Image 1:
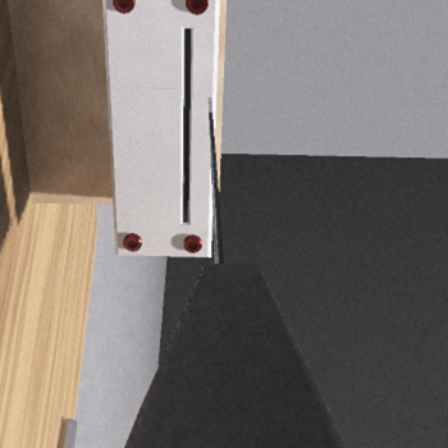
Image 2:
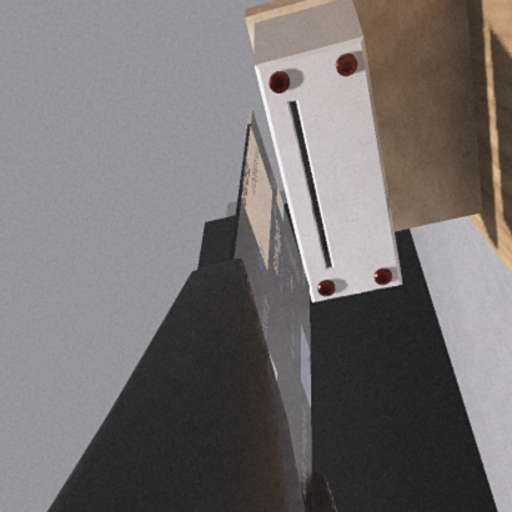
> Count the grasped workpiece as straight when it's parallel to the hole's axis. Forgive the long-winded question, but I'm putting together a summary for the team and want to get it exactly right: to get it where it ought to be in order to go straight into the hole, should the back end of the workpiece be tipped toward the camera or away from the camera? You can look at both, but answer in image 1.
Toward
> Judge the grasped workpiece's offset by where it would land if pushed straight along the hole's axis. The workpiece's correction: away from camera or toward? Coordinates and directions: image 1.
Toward the camera.
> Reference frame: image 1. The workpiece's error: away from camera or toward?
Away from the camera.
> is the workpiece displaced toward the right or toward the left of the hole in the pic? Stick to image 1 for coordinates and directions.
toward the right
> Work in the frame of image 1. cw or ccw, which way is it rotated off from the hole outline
ccw
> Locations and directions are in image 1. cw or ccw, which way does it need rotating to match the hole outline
cw
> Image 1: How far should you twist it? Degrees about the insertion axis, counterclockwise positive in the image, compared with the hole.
-4
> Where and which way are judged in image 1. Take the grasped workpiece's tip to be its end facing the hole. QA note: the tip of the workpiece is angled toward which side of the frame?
Left
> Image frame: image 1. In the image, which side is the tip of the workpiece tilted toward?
Left
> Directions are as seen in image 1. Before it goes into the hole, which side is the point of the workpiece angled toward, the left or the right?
It's angled toward the left.
